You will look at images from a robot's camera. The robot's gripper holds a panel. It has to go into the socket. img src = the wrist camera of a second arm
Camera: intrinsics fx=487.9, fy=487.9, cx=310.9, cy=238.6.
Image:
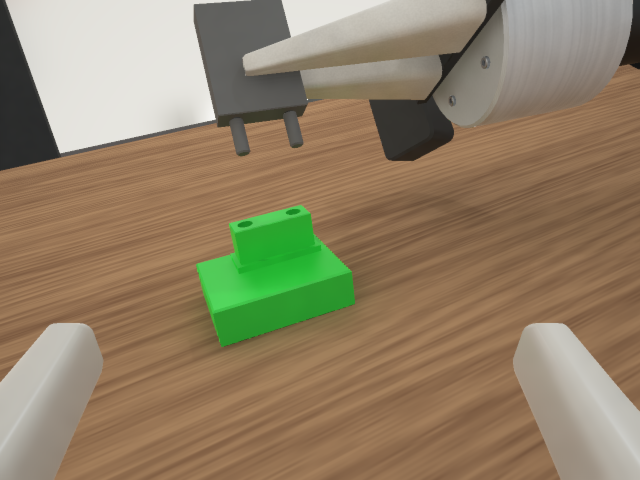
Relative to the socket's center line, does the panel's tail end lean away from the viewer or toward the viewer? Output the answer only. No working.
Away
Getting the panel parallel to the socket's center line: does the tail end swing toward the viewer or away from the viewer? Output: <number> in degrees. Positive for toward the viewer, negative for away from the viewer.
34
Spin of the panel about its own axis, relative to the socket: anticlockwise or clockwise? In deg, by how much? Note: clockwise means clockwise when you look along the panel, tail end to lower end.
Clockwise, 1°
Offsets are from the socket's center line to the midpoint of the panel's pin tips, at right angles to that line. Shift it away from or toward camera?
Away
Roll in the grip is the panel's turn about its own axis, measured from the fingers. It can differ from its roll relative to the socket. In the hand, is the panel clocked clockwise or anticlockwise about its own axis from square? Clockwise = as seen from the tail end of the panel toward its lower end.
Anticlockwise
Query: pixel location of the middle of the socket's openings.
x=269, y=217
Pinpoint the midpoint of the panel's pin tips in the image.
x=270, y=150
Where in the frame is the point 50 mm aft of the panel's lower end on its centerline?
x=244, y=38
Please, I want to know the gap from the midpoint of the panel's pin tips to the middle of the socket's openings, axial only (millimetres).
32 mm
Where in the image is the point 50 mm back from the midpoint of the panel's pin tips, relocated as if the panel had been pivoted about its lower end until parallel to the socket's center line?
x=248, y=15
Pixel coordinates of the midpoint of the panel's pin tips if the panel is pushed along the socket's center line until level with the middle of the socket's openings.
x=282, y=221
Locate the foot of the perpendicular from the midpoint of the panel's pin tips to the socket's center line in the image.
x=256, y=148
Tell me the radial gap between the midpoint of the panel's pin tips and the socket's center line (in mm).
9 mm
